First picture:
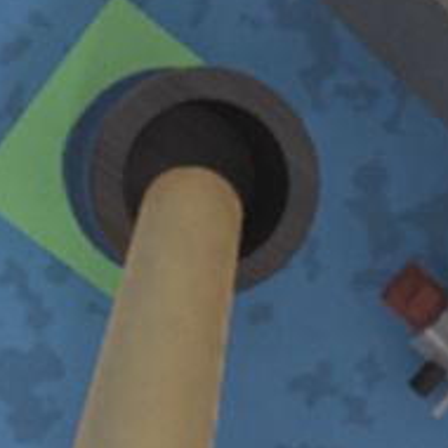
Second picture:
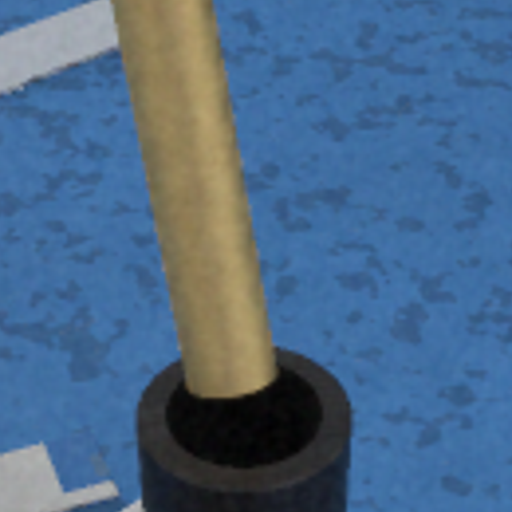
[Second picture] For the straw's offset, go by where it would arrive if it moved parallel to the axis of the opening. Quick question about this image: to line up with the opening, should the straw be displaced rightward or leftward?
It should be displaced rightward.
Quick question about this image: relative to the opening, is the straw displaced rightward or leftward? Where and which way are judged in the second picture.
It's displaced leftward.
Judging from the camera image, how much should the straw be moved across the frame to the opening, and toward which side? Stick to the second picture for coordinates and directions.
1 mm toward the right
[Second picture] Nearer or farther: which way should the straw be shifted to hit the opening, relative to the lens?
Nearer
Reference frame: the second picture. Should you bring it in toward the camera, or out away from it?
In toward the camera
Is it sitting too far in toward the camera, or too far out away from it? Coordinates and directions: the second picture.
Too far out away from it
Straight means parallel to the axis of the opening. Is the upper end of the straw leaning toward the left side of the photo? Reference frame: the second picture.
Yes
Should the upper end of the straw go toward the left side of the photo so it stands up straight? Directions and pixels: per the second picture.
No
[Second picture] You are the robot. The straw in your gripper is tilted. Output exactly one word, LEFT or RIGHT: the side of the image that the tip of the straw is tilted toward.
RIGHT
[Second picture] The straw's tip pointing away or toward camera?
toward
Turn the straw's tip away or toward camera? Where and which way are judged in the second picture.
away
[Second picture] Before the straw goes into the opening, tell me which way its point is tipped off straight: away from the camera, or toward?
Toward
